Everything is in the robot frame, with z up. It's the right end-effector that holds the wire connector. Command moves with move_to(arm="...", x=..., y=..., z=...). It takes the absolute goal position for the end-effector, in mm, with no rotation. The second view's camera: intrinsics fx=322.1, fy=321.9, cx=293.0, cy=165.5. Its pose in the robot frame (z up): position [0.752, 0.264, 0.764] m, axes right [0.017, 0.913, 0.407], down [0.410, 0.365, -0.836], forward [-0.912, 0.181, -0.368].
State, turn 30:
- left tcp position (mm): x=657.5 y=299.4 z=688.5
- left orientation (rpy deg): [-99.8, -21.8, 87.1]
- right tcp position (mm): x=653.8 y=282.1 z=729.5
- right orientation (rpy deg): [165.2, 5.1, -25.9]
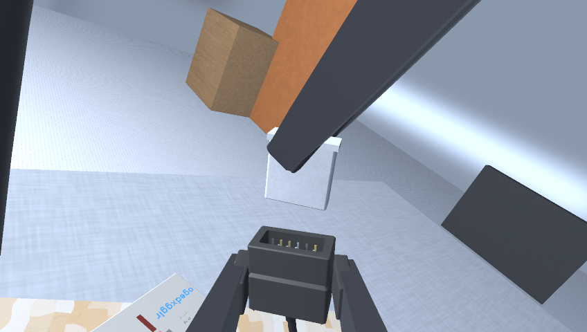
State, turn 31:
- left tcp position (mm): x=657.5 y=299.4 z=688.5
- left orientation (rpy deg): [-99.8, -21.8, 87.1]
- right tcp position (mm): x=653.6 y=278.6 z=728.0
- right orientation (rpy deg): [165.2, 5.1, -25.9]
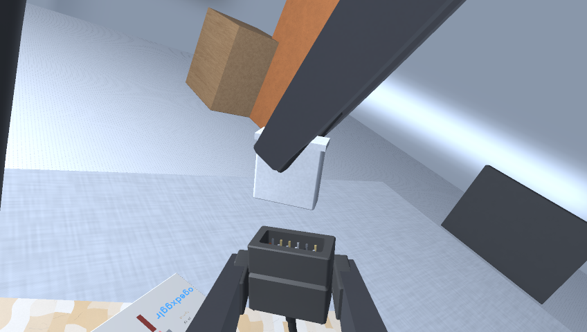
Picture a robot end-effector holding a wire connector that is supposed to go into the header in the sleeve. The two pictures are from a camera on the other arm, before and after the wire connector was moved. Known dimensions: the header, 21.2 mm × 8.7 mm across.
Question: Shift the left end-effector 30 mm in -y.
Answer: move_to(arm="left", x=657.5, y=269.4, z=688.5)
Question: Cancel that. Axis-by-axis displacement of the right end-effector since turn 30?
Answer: x=-0.2 y=-3.5 z=-1.5
